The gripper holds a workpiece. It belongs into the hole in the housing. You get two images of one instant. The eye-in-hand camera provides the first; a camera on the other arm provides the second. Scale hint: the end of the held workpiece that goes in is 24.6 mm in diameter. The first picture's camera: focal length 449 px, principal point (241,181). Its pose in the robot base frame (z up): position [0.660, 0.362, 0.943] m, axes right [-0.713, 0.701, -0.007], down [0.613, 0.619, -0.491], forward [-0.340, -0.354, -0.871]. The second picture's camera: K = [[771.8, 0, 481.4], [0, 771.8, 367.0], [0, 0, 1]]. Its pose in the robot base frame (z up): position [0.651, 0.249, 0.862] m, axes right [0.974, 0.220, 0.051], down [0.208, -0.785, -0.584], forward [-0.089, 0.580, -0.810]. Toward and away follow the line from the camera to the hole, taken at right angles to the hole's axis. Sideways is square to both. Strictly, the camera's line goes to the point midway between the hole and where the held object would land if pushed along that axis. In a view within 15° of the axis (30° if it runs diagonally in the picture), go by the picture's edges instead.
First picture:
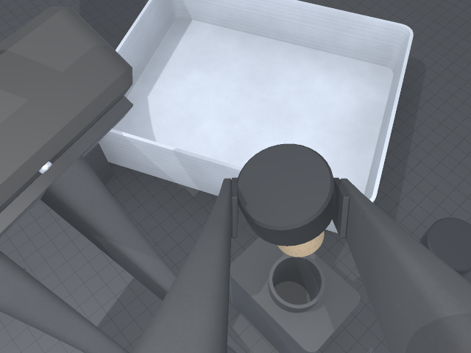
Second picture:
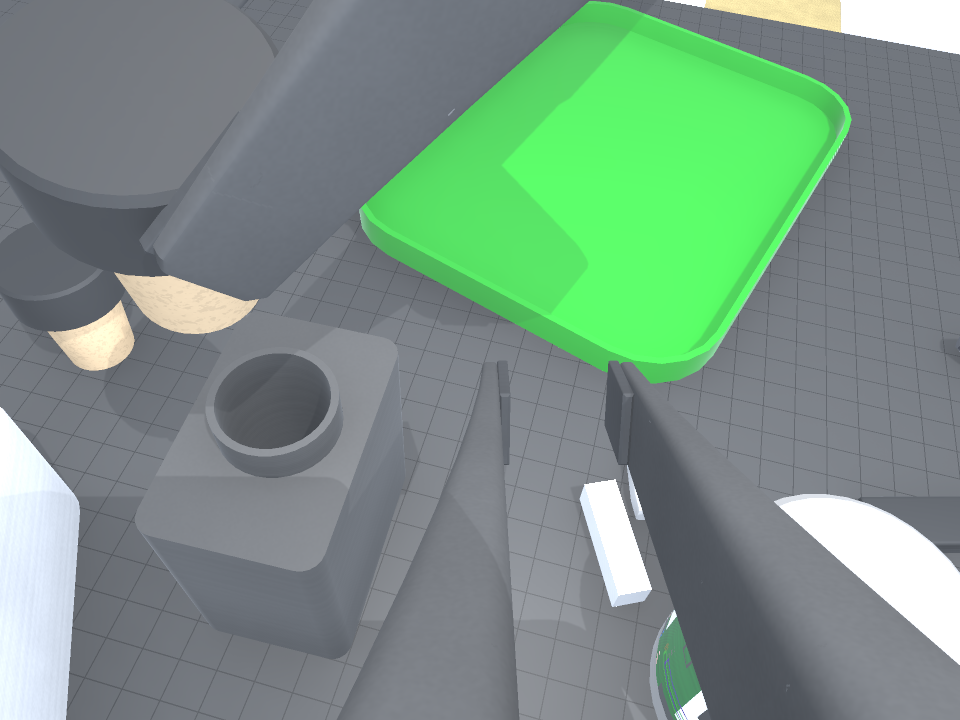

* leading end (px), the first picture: (299,233)
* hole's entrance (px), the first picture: (296,280)
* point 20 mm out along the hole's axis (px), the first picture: (301,267)
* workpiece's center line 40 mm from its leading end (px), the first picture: (284,189)
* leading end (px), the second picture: (198,276)
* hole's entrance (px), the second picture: (273,399)
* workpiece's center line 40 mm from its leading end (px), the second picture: (142,105)
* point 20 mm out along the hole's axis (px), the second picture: (256,343)
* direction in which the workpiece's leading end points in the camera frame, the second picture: [-0.16, 0.40, 0.90]
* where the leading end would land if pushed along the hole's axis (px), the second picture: (251,422)
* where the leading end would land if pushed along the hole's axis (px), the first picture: (289,268)

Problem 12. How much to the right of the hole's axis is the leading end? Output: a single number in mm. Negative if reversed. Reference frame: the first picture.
-5

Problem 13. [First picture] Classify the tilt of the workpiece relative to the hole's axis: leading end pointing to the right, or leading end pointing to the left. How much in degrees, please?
right, 13°

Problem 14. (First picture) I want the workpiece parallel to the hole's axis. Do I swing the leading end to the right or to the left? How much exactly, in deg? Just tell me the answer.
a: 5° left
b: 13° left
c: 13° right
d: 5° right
b

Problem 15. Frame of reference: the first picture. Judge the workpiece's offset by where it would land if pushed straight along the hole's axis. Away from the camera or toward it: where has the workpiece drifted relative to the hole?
Away from it
